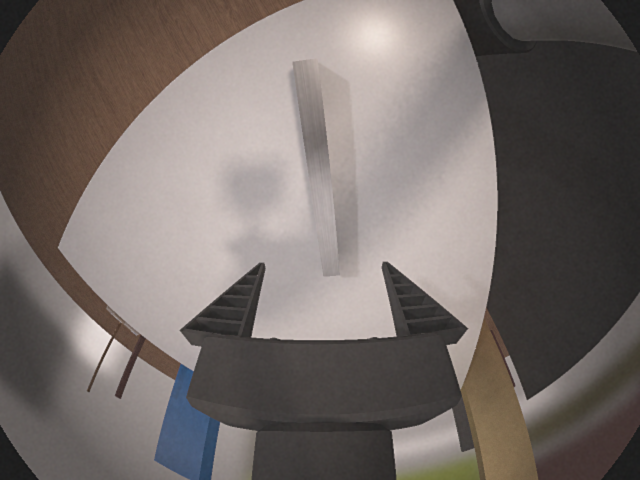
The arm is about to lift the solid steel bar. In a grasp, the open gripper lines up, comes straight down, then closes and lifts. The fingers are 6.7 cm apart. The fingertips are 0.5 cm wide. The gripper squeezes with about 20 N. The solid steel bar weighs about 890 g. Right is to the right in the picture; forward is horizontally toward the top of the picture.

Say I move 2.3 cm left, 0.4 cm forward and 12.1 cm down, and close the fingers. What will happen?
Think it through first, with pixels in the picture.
Open fingertips: [267, 181] and [333, 180]
Their height above the table: 1.0 cm
Way in: clear.
The fingers overlap it by 1.3 cm from their tips.
Width at the pads: 2.1 cm
Once gripped, the pads press on it head-on.
Weight: about 890 g
Center of mass: [321, 182], 0.1 cm horizontally from the middle of where it's gripped
The pads can hold that.
Answer: It's held firmly, and lifts cleanly.

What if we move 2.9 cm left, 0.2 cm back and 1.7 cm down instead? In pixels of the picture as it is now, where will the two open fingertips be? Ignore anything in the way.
[228, 250] and [330, 249]

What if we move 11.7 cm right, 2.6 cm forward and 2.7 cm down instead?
[448, 207] and [514, 211]

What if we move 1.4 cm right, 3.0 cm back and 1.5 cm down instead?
[294, 283] and [388, 282]

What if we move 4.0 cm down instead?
[276, 227] and [370, 226]
